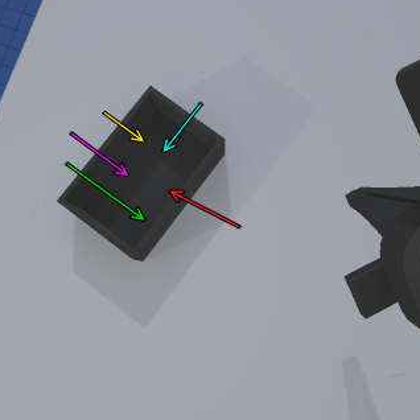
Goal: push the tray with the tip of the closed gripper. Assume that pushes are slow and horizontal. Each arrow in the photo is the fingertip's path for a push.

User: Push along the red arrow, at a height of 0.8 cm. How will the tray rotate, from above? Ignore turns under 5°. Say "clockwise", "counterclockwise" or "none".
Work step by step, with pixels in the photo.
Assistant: The push goes from (239, 226) to (171, 191).
In the photo, it goes mostly left.
The center of mass is at (147, 177).
The push's line passes through the center of mass.
Pushing left, through the center of mass, slides it with almost no turn.
Answer: none
